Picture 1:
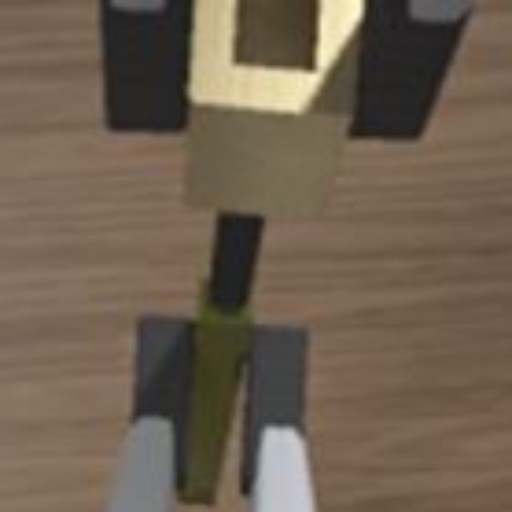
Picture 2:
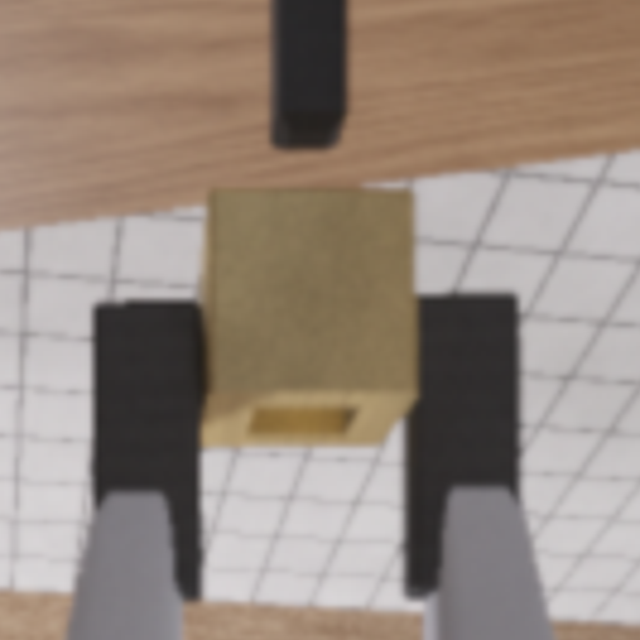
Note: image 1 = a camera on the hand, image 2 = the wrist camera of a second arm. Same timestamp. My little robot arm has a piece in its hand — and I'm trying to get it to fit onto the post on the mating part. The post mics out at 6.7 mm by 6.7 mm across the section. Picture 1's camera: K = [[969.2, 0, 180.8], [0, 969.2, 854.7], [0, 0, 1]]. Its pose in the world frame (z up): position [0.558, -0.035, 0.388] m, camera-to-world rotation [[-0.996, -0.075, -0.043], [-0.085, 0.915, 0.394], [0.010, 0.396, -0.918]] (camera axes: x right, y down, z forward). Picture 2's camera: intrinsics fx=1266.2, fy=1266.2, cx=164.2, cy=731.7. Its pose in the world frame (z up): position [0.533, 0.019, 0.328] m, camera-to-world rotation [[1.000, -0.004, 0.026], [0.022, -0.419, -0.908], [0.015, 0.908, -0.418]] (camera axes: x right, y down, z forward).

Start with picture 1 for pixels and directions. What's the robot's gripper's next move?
It's lined up and straight, so push it straight on.

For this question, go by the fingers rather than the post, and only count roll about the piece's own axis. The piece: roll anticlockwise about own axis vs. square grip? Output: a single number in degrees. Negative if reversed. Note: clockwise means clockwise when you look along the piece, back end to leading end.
-3.5
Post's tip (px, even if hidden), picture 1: (244, 191)
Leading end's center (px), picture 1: (257, 144)
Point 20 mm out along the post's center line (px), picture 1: (262, 78)
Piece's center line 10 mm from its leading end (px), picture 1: (267, 84)
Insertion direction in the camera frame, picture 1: [-0.04, -0.01, 1.00]
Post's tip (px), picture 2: (308, 142)
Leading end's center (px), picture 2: (299, 231)
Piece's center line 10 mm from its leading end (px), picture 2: (300, 334)
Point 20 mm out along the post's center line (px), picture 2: (310, 349)
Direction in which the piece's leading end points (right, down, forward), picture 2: [0.00, -1.00, 0.03]
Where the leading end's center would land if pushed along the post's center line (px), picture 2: (299, 145)
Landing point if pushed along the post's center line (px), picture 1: (250, 187)
